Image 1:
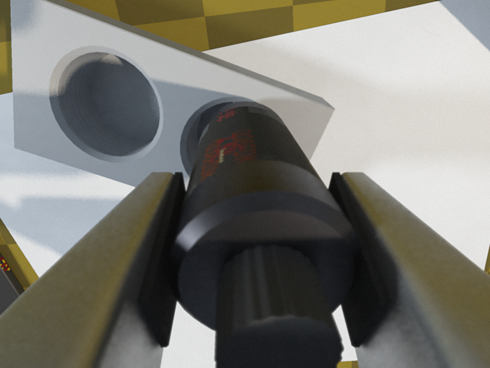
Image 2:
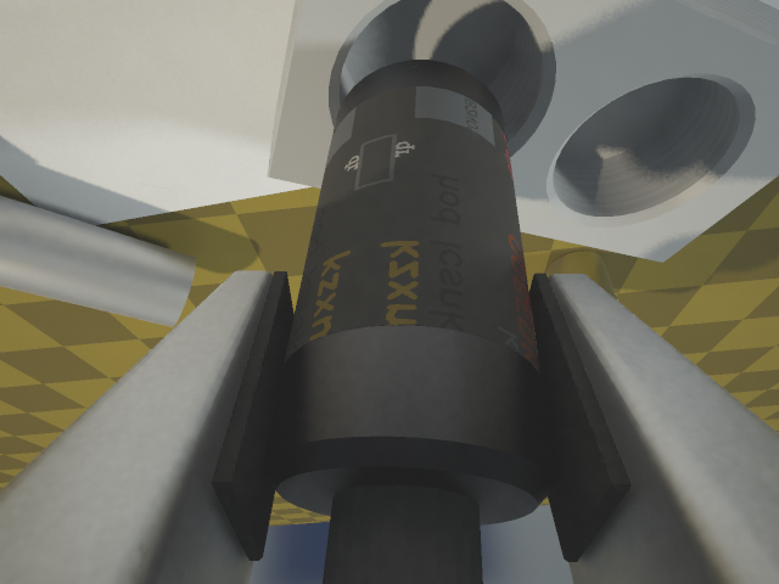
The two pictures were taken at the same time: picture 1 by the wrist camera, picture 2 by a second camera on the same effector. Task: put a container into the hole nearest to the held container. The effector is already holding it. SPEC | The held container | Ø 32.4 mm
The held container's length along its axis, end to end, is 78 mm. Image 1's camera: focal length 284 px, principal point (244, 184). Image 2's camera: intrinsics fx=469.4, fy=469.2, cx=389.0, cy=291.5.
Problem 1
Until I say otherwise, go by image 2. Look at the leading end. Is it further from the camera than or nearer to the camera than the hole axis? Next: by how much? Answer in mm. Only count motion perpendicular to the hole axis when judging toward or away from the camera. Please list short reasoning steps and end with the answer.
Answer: Image 2: leading end at (418, 136), hole at (441, 103)
Image 1: leading end at (244, 144), hole at (234, 153)
Let g be the gap along the axis, d the offset away from image 2's camera, and s the offset to the right in image 2
s ≈ -5.2 mm
In image 2 it looks 4.8 mm out along the axis: 0.58 g + 0.82 d + 0.04 s = 4.8
In image 1 it looks -4.1 mm out along the axis: 0.35 g - 0.83 d + 0.44 s = -4.1
Solving: g = 3.5 mm, d = 3.6 mm
=> 3.6 mm further

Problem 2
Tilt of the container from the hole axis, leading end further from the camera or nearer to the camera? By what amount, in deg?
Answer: 3 degrees further

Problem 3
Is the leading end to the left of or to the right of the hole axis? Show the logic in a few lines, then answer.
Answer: Leading end at (418, 136), hole at (441, 103)
Gap along the axis ≈ 3.5 mm
Pushed straight in, it lands at (417, 125)
Its miss has a component of 27.0 px to the left
Scale that way ≈ 5.21 px/mm
Offset = 27.0 / 5.21 = 5.2 mm
=> left

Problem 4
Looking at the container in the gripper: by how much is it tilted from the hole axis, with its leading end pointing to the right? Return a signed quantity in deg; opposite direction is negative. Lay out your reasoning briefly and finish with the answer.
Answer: Leading end at (418, 136)
50 mm back along its center line: (410, 370)
If it were straight, that would be at (452, 375)
The difference has a component of 39.9 px to the left
At about 7.51 px/mm, that's 39.9 / 7.51 = 5.3 mm
Its tail end leans asin(5.3 / 50) = 6° that way, so its leading end points to the right
=> 6
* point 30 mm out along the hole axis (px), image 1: (224, 188)
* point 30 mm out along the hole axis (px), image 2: (463, 220)
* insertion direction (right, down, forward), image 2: [-0.06, -0.83, 0.56]
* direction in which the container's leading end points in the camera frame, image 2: [0.06, -0.81, 0.58]
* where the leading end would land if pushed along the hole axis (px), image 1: (245, 142)

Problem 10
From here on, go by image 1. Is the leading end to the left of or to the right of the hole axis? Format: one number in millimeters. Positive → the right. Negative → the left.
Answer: 3.0
